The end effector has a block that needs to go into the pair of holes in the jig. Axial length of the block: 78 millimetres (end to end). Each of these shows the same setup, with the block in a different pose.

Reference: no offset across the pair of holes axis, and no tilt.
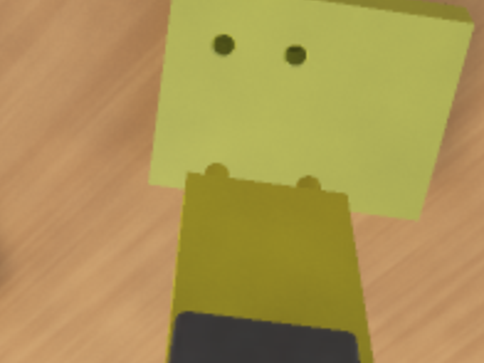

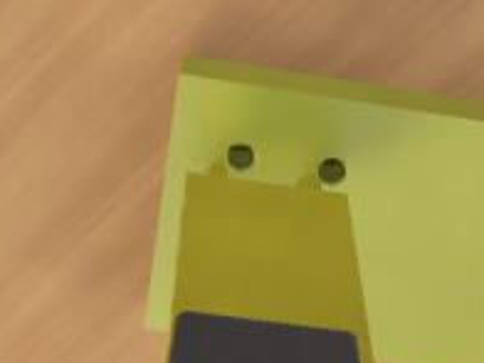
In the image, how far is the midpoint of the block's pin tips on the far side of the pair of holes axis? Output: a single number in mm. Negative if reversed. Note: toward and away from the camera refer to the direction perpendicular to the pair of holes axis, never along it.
2
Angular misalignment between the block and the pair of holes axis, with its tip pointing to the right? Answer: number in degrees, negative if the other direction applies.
-1
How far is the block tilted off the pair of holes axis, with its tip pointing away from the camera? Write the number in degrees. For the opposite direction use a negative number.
-5

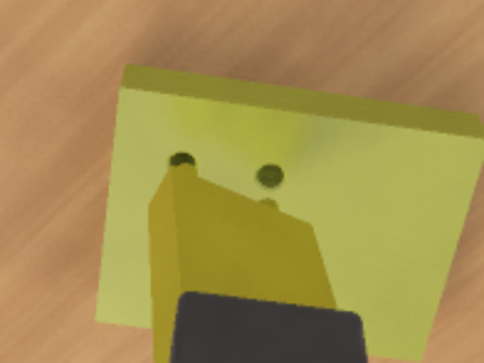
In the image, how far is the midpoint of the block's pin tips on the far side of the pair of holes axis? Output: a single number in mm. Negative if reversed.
0
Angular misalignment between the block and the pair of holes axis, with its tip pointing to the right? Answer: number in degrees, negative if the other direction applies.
-6
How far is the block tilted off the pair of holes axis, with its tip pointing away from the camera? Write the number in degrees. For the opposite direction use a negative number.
2

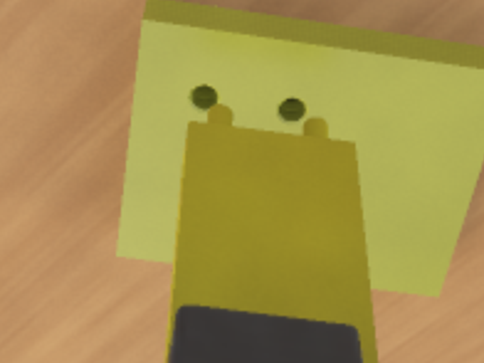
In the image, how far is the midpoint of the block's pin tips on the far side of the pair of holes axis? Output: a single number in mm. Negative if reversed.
-5
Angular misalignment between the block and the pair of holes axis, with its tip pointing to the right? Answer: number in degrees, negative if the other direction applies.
1
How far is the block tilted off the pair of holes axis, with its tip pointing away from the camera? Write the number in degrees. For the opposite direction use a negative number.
-9

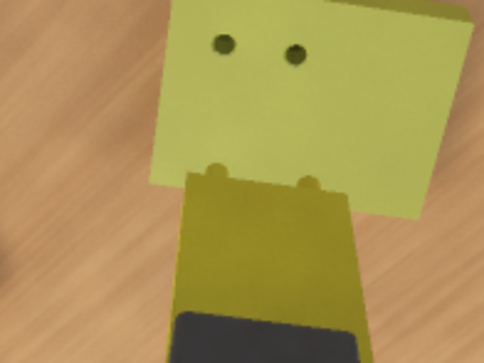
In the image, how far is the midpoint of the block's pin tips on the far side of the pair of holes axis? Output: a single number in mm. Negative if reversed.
0
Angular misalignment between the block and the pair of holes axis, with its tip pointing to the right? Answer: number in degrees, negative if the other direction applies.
0
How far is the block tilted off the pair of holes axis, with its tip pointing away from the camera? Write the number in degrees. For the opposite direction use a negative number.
0

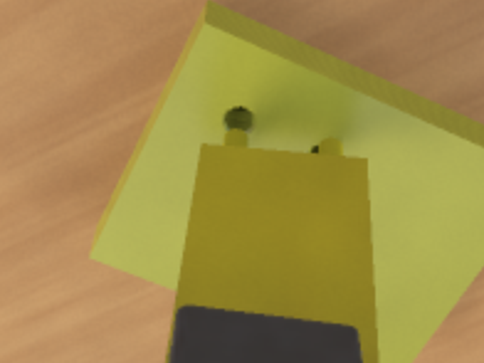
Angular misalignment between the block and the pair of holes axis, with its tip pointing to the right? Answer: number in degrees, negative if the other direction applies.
3
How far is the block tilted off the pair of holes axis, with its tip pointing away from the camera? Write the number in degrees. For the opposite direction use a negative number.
-5

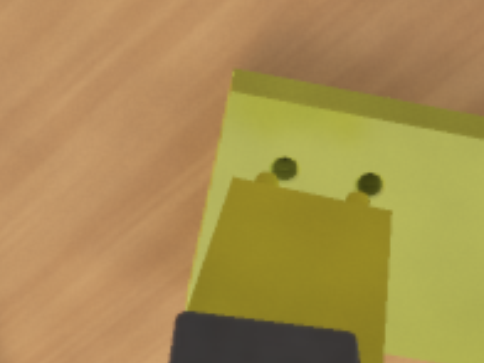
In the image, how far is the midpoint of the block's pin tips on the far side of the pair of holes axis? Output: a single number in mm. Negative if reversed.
-4
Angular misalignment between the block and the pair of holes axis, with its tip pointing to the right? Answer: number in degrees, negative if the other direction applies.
7
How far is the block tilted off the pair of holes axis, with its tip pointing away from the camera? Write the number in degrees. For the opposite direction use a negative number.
2

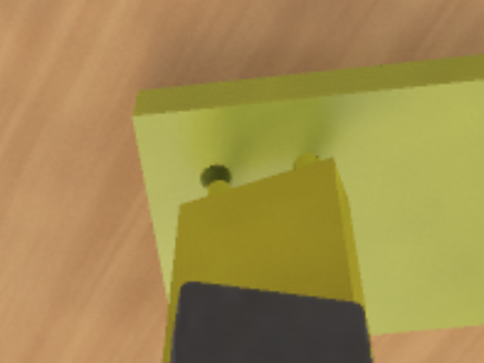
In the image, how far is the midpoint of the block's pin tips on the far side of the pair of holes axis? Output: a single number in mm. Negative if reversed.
0
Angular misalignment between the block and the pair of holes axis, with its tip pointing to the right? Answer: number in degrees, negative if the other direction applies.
0
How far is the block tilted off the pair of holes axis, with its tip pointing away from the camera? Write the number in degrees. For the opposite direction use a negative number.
0
